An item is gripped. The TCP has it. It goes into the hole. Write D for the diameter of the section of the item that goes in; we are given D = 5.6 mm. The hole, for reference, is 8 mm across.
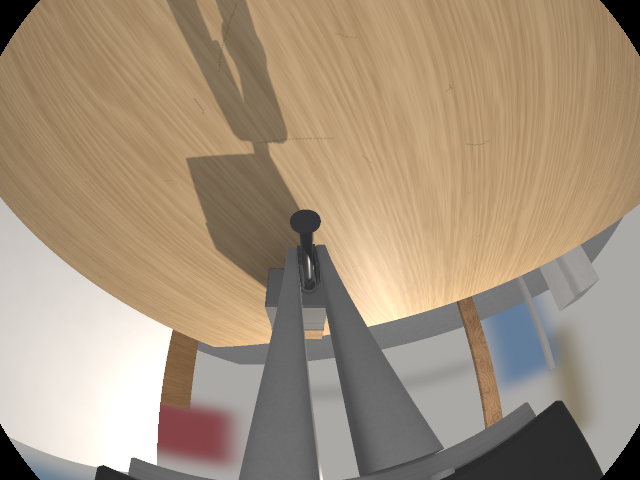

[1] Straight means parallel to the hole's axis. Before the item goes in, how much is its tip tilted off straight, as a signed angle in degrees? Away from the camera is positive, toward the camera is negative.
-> +4.1°

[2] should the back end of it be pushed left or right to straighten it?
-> right

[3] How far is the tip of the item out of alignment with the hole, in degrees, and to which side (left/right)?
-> 3.0 degrees, right

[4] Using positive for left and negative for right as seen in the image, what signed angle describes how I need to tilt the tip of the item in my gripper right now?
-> 3.0°
